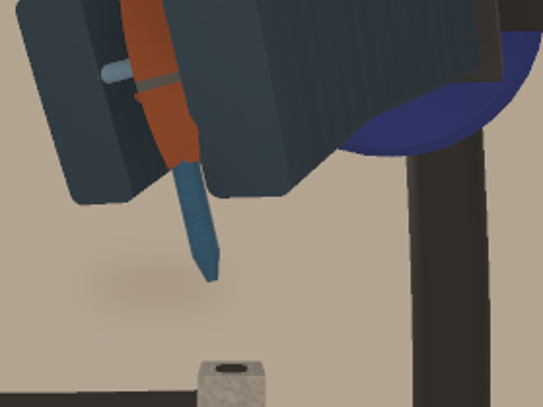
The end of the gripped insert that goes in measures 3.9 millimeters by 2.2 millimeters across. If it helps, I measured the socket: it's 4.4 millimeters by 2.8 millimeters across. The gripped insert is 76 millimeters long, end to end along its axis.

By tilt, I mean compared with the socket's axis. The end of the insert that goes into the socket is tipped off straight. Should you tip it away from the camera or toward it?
toward
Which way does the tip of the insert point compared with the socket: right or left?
Right
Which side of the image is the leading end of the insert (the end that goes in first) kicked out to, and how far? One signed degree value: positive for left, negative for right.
-13°
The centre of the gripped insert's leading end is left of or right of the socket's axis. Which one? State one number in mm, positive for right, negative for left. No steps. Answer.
-1.6
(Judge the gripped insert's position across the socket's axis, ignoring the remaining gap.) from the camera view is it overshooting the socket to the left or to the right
to the left
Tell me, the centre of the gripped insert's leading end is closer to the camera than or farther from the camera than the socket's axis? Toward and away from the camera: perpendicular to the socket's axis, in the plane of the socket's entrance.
closer
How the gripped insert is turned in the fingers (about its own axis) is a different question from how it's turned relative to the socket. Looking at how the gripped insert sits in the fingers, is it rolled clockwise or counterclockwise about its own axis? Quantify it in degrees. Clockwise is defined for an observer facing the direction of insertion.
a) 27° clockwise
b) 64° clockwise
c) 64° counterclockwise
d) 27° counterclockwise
d
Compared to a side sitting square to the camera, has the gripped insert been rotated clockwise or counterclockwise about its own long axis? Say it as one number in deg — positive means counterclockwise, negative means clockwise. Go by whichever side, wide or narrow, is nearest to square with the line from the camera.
-4
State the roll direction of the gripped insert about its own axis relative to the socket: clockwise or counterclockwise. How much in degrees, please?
clockwise, 1°
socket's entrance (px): (231, 368)
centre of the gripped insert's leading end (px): (212, 280)
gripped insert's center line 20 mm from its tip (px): (158, 48)
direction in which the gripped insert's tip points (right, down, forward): [0.22, 0.96, 0.17]
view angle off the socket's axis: 80°
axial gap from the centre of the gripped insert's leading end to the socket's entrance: 7.7 mm
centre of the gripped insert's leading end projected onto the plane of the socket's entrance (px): (213, 372)
